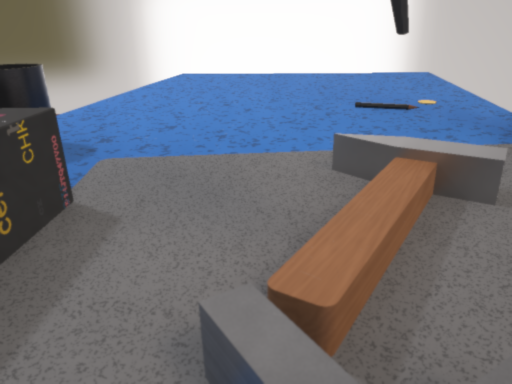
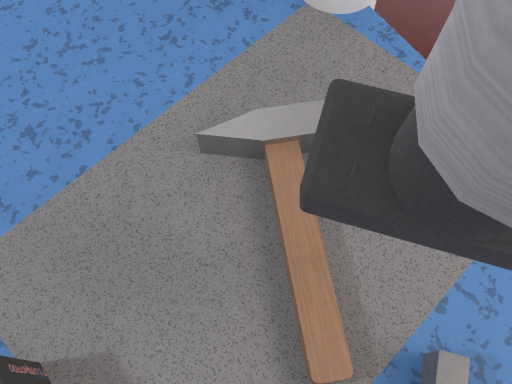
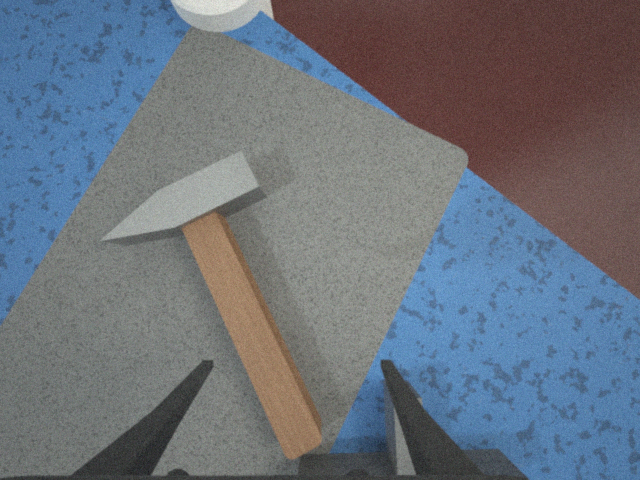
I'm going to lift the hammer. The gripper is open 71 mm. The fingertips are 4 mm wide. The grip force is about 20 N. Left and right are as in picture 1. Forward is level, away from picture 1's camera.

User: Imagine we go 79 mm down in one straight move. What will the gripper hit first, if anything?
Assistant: Nothing
